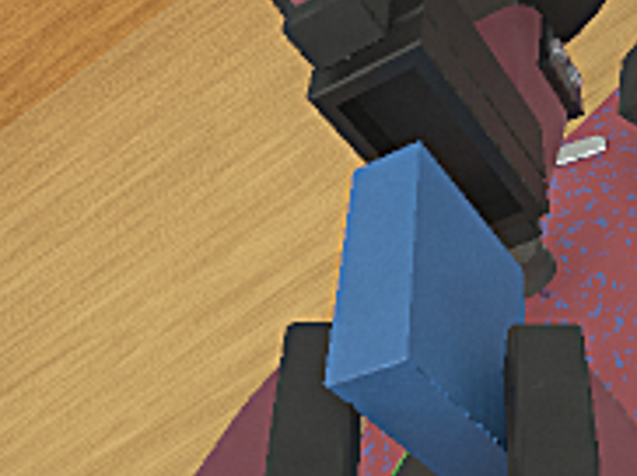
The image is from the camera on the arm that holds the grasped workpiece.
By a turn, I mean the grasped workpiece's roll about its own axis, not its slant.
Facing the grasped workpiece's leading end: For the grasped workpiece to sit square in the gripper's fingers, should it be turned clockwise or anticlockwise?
anticlockwise
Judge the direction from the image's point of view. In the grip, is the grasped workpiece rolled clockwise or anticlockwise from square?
anticlockwise
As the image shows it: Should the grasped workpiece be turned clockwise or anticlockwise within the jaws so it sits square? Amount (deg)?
31 deg clockwise
